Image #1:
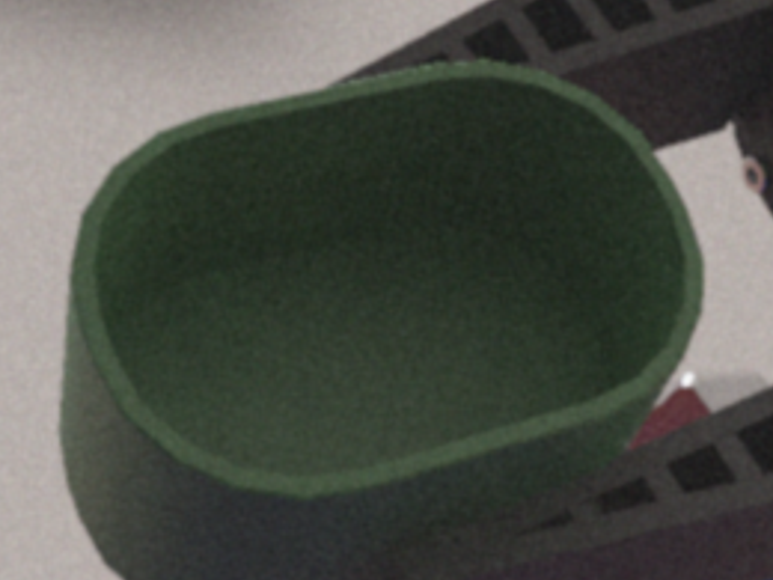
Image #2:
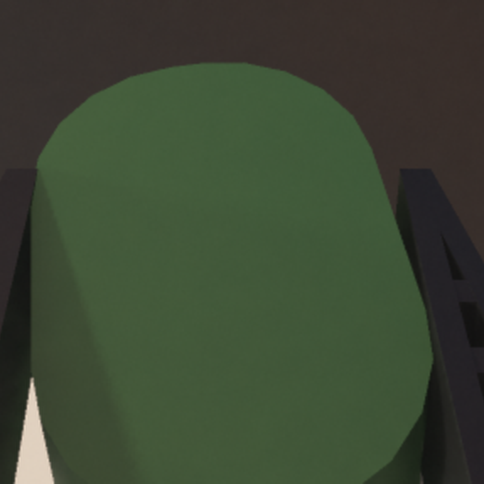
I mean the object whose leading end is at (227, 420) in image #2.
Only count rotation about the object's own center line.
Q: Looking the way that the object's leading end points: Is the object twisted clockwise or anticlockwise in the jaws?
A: anticlockwise
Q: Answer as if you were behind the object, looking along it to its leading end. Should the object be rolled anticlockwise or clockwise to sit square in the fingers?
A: clockwise
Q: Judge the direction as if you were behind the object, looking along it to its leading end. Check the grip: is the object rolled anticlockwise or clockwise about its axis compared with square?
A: anticlockwise
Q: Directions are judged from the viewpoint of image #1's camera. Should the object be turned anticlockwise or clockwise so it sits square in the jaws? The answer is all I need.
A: anticlockwise
